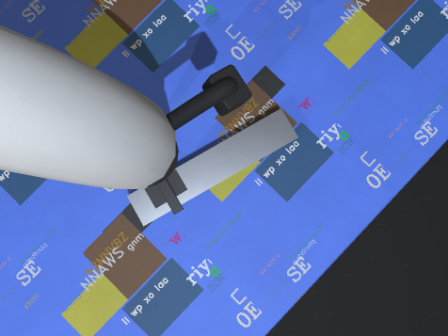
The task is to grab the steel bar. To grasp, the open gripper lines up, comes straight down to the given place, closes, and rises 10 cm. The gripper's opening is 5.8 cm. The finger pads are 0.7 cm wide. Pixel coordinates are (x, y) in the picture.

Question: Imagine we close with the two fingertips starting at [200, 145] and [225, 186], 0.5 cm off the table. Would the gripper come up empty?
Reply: No
